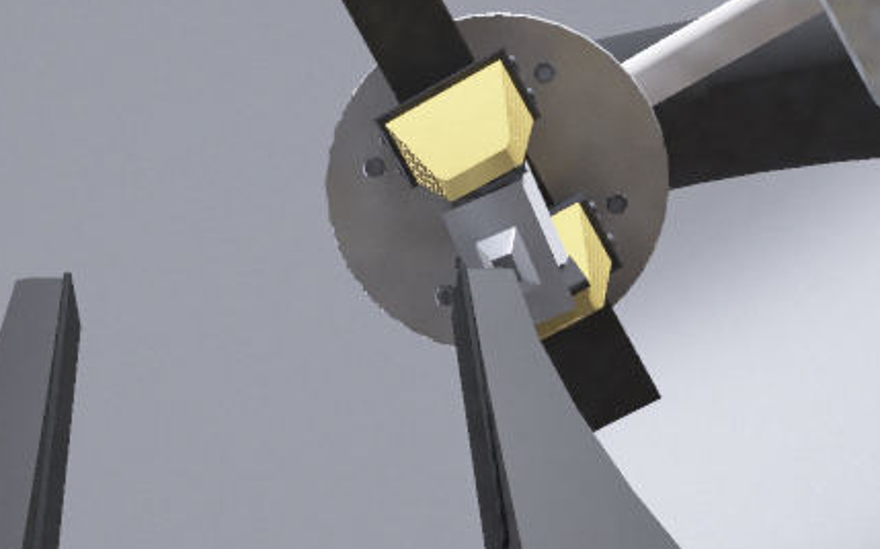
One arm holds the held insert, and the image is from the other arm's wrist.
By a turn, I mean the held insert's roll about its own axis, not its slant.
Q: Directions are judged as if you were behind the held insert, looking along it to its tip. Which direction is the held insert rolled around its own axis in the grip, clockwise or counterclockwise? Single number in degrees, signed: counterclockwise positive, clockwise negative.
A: 5.0
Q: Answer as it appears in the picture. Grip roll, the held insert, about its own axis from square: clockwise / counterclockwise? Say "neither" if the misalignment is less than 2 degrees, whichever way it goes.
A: Clockwise
